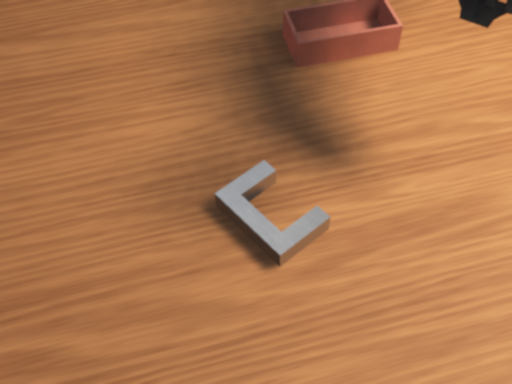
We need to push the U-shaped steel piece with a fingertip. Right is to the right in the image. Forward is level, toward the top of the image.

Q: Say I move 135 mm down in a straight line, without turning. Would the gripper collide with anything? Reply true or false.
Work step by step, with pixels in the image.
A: Path of the gripper's tip: [473, 23] to [437, 137]
Height above the table: 163 mm to 27 mm
Nothing is in the way.
Answer: false
